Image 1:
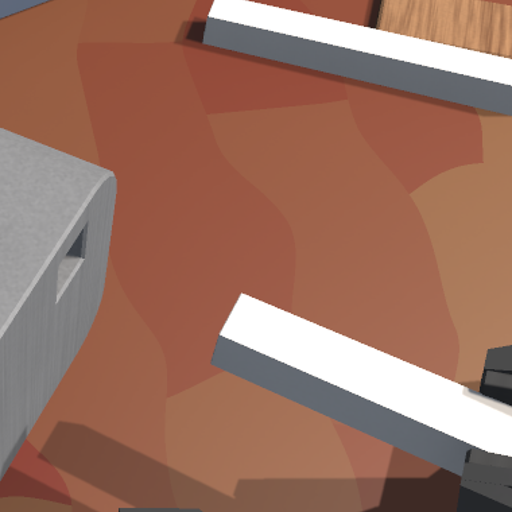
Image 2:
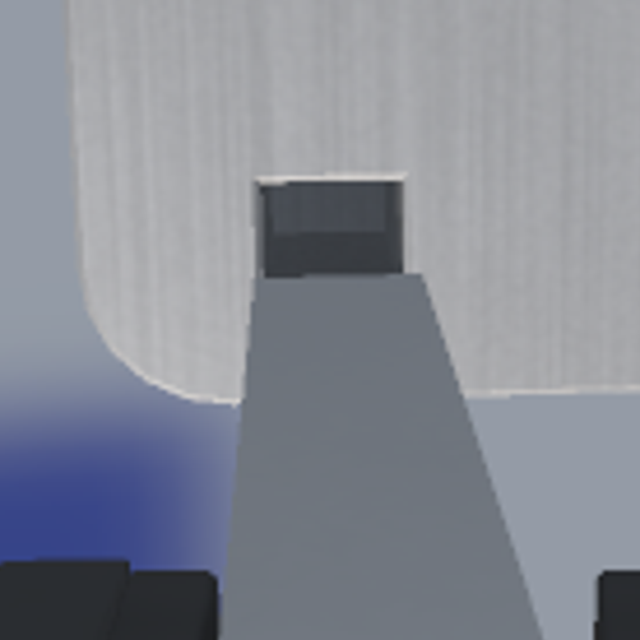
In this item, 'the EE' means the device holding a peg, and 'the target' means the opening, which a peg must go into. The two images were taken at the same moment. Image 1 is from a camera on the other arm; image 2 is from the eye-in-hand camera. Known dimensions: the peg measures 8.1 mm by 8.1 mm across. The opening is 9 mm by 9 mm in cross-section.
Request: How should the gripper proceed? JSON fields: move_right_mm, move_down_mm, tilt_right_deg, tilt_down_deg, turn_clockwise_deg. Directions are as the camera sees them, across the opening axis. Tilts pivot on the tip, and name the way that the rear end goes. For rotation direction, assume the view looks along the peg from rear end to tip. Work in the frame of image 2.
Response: {"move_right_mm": 0.1, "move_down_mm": 0.3, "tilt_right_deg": 0, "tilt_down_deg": 0, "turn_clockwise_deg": 0}
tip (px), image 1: [225, 328]
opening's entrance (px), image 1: [72, 262]
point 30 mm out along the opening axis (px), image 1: [259, 342]
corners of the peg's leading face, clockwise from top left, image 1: [241, 292], [231, 323], [209, 363], [218, 334]
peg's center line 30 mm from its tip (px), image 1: [432, 418]
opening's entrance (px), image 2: [333, 252]
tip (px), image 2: [340, 356]
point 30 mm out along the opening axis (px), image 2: [344, 394]
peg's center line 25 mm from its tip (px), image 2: [361, 561]
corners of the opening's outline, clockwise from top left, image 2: [260, 183], [403, 181], [405, 318], [264, 322]
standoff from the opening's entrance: 24.8 mm
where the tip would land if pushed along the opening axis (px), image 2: [332, 247]
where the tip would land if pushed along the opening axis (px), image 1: [72, 263]
